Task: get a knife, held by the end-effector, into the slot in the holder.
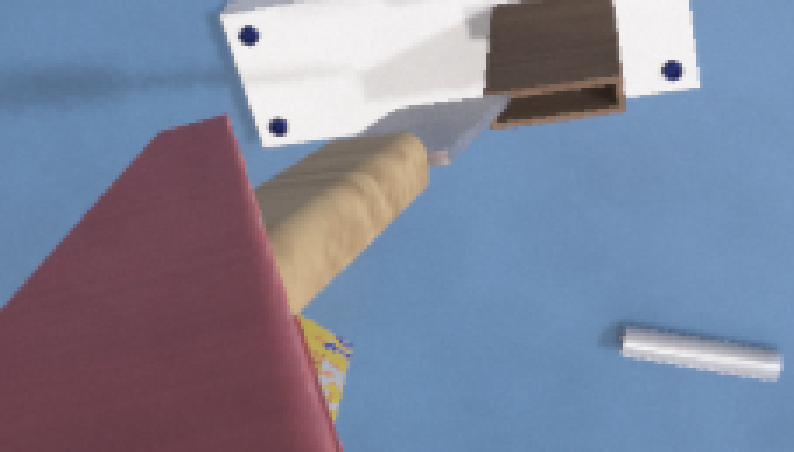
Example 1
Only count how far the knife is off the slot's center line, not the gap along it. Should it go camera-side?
No.

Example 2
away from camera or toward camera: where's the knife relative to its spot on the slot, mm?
toward camera, 2.3 mm

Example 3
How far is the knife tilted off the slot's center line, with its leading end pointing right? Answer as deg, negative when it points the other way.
8.8

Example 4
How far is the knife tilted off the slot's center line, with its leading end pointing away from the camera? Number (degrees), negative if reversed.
19.6

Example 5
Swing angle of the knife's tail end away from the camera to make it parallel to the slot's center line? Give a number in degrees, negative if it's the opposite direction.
19.6
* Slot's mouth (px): x=555, y=104
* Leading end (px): x=457, y=102
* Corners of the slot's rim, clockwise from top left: x=491, y=101, x=614, y=84, x=618, y=107, x=496, y=123
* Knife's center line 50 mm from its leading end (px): x=383, y=159
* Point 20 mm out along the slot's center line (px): x=554, y=162
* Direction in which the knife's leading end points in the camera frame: [0.38, -0.24, 0.89]
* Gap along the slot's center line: 6.2 mm
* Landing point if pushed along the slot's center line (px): x=459, y=85
